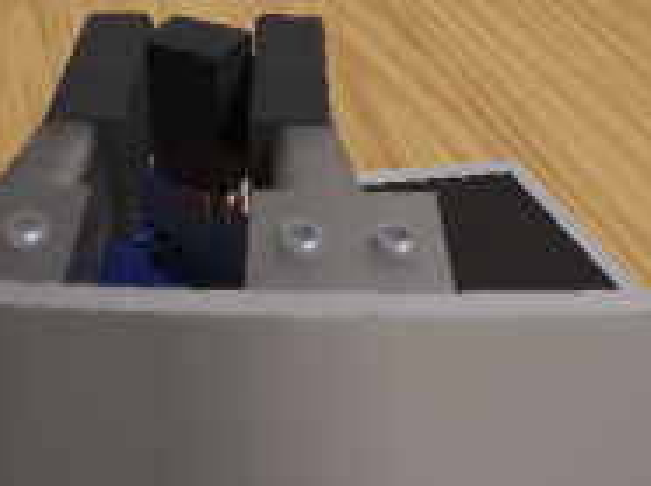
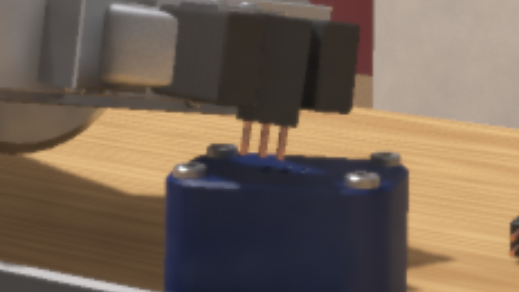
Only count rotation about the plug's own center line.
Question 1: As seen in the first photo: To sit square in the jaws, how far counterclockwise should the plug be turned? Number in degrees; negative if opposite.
29
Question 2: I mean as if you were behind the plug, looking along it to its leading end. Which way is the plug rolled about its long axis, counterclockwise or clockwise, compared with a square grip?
Clockwise
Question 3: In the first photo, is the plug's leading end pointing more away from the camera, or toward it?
Away
